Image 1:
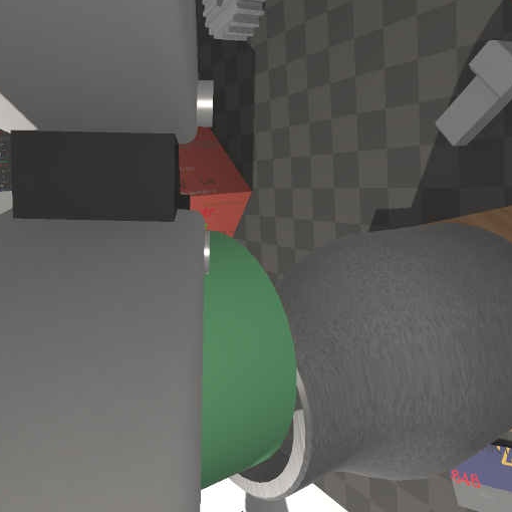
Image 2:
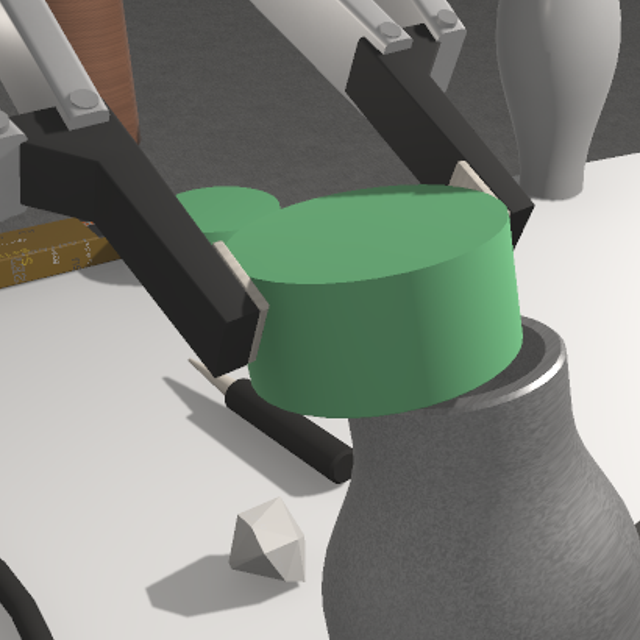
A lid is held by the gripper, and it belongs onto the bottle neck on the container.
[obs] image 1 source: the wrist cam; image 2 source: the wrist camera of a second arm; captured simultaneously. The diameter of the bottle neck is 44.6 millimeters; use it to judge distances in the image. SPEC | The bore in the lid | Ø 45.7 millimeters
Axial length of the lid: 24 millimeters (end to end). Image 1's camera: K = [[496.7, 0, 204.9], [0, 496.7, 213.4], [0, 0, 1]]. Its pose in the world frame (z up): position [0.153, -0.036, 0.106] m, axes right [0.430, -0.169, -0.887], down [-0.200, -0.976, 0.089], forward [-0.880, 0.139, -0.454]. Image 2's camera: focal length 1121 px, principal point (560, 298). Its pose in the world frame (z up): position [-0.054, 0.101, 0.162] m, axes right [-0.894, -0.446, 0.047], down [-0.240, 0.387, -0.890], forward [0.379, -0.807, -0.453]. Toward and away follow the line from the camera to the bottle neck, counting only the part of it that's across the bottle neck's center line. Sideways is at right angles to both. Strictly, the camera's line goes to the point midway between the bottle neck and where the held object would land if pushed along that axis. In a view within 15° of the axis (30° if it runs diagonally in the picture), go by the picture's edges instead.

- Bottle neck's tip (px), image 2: (453, 355)
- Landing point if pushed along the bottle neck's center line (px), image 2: (393, 384)
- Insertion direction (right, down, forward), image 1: [0.81, -0.06, 0.58]
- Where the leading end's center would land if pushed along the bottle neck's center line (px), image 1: (238, 337)

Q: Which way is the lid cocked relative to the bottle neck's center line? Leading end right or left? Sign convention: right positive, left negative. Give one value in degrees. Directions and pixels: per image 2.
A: 0.1
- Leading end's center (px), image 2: (388, 352)
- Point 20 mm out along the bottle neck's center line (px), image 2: (440, 261)

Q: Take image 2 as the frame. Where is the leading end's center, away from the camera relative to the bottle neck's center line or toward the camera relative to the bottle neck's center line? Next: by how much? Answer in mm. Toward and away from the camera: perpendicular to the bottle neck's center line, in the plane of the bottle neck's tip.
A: Toward, 8 mm
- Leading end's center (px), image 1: (214, 343)
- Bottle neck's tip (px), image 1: (236, 398)
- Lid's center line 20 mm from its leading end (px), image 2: (371, 252)

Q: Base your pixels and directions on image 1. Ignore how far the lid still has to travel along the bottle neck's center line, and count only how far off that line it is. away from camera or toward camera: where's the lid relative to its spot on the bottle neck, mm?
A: toward camera, 7 mm

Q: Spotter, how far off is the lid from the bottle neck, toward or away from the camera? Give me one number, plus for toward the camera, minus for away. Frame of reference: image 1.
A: +7 mm
